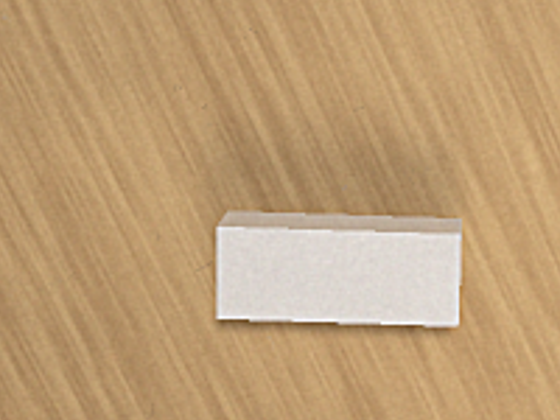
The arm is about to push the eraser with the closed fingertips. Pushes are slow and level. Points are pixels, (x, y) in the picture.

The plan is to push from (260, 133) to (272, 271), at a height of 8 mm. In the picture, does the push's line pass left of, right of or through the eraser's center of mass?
Left of it

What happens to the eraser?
It slides, and turns counterclockwise by about 25° (seen from above).
